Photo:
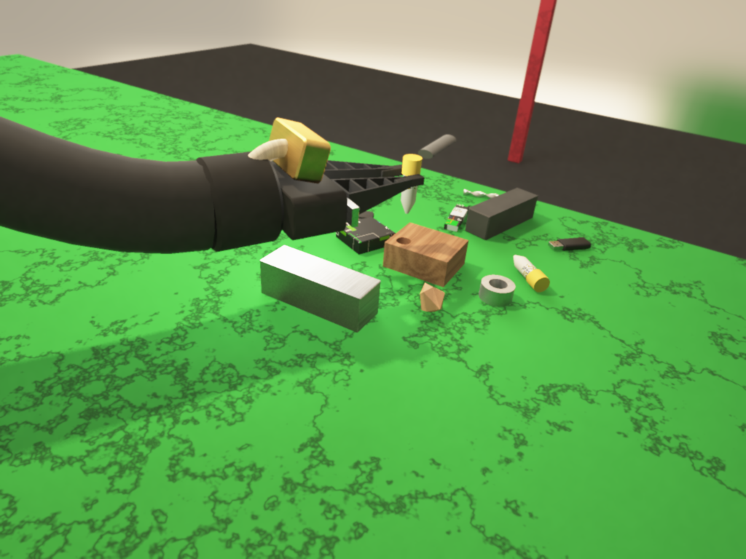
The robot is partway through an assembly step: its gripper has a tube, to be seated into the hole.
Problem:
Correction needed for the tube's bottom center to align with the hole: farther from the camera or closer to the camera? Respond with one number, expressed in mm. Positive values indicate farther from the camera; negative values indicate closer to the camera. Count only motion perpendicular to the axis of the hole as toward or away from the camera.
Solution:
0

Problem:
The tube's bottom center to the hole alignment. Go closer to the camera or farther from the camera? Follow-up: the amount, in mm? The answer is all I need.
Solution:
0 mm

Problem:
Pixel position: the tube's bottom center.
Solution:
(406, 213)

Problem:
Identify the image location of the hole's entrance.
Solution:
(403, 240)

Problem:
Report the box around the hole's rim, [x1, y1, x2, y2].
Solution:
[396, 237, 411, 244]

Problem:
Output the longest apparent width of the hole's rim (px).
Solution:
15 px

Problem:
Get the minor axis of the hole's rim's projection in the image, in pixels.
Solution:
7 px

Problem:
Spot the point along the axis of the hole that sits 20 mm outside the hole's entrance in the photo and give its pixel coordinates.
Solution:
(405, 222)

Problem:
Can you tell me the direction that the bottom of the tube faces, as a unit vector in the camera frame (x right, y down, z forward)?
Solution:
[-0.06, 0.85, 0.53]

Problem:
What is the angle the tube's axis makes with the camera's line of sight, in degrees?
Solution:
65°

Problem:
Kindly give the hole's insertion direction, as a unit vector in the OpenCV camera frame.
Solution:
[-0.07, 0.85, 0.53]

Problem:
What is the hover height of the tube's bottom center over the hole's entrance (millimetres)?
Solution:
30 mm

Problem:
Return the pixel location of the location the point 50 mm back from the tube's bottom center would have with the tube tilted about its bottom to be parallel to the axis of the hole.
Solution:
(412, 162)

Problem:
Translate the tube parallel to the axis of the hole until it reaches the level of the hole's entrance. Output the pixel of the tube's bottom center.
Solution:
(403, 240)
